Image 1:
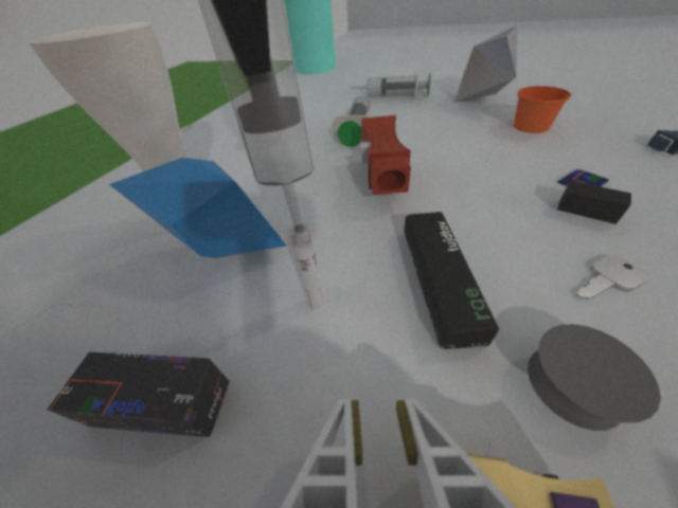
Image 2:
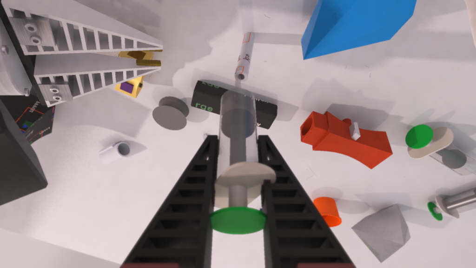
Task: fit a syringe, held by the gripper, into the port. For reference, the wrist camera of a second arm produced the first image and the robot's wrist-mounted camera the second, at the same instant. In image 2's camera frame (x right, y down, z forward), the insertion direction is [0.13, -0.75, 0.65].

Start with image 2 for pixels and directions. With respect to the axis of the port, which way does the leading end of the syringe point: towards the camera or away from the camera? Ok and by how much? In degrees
away, 1.3 deg

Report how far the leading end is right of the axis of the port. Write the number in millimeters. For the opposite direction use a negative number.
-2

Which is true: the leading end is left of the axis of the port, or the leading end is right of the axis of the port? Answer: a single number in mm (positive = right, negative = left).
-2

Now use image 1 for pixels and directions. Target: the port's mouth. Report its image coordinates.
[298, 228]

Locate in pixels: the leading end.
[299, 230]

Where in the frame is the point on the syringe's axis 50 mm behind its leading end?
[262, 85]

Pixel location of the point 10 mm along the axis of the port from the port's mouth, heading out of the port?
[294, 207]

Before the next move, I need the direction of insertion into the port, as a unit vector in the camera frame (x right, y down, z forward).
[0.08, 0.70, 0.71]

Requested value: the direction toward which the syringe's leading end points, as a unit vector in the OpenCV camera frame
[0.13, 0.78, 0.61]

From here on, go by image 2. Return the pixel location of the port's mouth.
[241, 76]

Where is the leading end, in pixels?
[238, 76]

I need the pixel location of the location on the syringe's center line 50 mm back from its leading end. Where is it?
[238, 135]

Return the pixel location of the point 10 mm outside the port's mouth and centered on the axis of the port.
[239, 86]

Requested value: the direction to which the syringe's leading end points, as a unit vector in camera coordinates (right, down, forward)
[0.00, -0.75, 0.66]

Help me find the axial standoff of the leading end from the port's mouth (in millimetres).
0 mm

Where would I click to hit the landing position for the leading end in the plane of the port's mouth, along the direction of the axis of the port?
[238, 76]

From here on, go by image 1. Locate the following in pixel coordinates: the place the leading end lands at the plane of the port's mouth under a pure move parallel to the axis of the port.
[299, 231]

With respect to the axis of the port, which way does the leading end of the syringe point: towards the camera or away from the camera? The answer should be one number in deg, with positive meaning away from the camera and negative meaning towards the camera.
-7.4

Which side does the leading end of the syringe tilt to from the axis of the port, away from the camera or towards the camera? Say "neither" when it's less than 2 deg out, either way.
towards
